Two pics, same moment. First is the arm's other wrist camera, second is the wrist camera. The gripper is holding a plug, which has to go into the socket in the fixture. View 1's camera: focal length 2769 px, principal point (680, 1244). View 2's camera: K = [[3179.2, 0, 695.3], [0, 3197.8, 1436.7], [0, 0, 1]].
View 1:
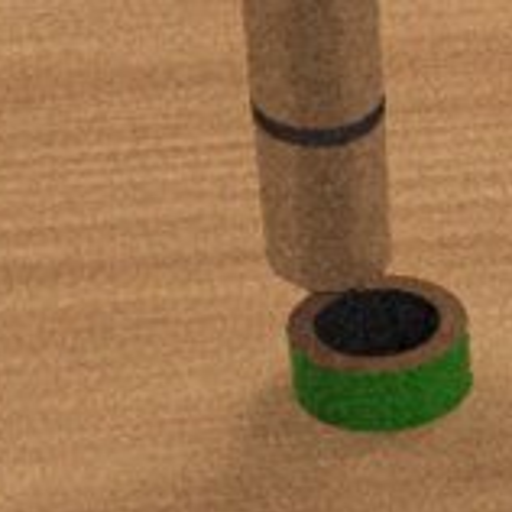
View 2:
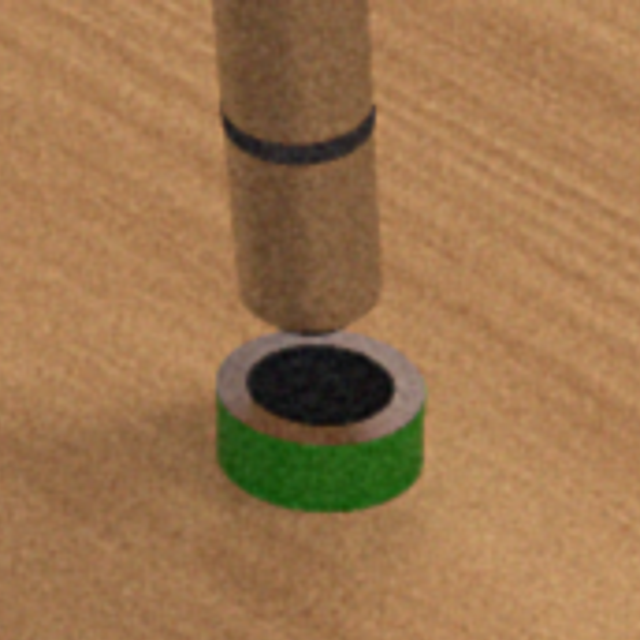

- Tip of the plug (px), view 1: (330, 267)
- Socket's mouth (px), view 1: (376, 323)
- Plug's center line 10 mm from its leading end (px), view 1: (316, 88)
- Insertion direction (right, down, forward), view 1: [0.01, 0.65, 0.76]
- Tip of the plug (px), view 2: (311, 304)
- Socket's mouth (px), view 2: (320, 385)
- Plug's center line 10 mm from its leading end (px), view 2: (297, 97)
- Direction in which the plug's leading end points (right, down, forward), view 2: [-0.04, 0.56, 0.83]
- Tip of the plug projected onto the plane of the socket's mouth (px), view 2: (311, 355)
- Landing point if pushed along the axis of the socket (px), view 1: (335, 311)
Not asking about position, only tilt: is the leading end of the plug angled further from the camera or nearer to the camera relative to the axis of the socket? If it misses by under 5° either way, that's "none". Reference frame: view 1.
Further
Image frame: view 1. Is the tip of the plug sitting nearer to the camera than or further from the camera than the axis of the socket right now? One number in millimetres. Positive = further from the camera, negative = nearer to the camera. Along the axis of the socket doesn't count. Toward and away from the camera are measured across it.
1
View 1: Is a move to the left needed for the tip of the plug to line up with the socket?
No
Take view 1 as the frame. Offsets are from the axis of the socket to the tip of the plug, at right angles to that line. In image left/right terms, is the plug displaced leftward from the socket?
Yes
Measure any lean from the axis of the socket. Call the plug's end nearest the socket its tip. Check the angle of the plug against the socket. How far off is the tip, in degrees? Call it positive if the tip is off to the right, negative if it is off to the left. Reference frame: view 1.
-2°
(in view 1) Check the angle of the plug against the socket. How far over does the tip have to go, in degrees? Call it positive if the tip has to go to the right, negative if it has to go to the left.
+2°
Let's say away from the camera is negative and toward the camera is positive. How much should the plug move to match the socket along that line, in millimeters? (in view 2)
+2 mm
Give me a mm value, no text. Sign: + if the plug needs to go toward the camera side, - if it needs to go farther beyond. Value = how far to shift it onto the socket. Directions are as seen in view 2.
2
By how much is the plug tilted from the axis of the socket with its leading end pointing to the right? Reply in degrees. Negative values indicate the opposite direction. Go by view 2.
4
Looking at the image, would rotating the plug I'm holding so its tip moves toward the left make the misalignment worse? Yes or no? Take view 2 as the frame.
No
